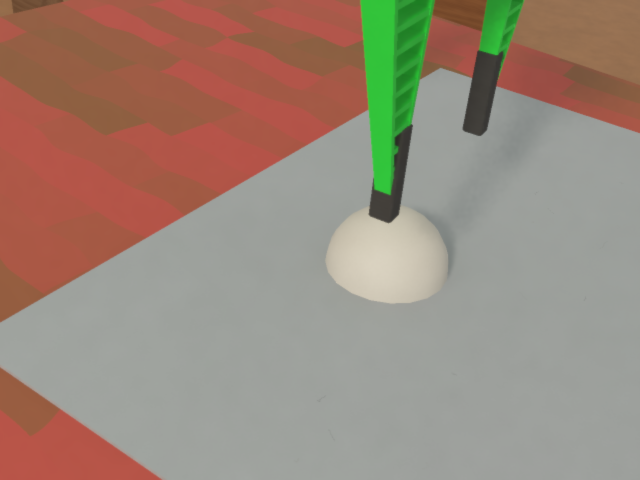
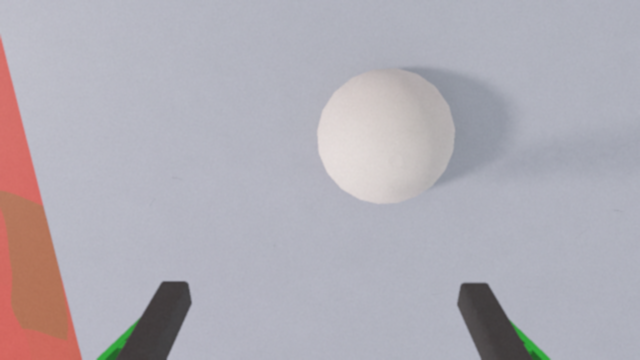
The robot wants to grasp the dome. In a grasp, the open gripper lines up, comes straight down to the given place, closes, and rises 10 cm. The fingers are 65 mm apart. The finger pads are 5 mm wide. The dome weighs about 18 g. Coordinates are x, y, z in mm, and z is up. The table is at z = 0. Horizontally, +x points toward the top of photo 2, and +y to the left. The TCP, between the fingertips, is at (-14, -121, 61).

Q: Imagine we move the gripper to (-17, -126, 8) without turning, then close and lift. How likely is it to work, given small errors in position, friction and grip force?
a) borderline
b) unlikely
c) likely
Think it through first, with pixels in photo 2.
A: Open fingertips: (251, 202) and (425, 202)
Their height above the table: 8 mm
Way in: clear.
The fingers overlap it by 5 mm from their tips.
They only catch its edge, so the first finger pushes it aside.
Answer: b

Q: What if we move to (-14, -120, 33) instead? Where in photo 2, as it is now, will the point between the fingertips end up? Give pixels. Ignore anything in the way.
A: (320, 234)
